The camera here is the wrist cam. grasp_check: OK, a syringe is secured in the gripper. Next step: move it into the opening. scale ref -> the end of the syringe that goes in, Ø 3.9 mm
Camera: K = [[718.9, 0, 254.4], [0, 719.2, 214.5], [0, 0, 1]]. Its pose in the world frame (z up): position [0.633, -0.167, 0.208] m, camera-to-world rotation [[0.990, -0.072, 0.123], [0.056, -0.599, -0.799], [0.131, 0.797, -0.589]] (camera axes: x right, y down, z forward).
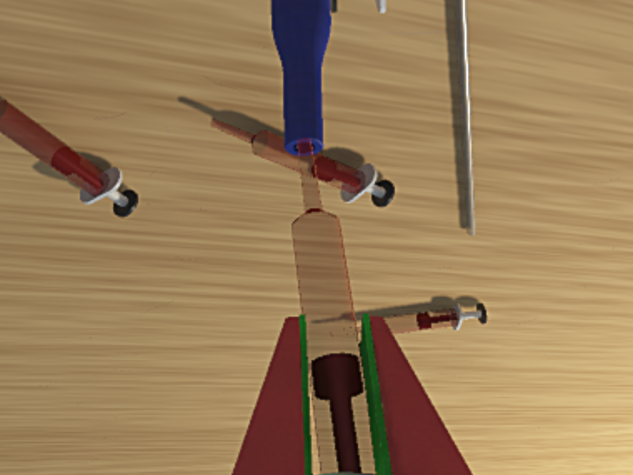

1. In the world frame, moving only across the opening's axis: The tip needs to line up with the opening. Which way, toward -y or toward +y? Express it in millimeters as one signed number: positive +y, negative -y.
-9.0

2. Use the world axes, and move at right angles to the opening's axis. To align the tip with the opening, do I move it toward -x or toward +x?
+x

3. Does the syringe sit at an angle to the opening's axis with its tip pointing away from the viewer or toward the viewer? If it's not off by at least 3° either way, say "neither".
Away

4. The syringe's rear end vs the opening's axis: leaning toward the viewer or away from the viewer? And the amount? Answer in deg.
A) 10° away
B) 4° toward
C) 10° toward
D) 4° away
C

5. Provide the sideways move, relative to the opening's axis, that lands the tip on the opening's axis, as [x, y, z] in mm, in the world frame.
[1.4, -9.0, -2.3]

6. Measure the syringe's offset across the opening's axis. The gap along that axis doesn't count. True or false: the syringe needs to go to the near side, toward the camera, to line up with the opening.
False

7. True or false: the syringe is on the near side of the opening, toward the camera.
True

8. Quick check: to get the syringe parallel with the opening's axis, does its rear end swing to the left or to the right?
Left

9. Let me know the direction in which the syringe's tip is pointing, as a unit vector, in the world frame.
[0.05, 0.09, -0.99]

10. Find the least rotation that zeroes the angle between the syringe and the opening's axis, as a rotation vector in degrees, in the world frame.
[10, -4, 0]
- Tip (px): (304, 141)
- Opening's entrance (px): (303, 147)
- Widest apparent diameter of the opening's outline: 24 px
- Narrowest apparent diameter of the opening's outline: 11 px
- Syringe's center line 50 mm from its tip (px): (333, 350)
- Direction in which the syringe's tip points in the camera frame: [-0.08, -0.85, 0.52]
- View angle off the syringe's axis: 53°
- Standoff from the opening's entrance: 3.2 mm
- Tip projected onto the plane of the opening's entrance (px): (303, 129)
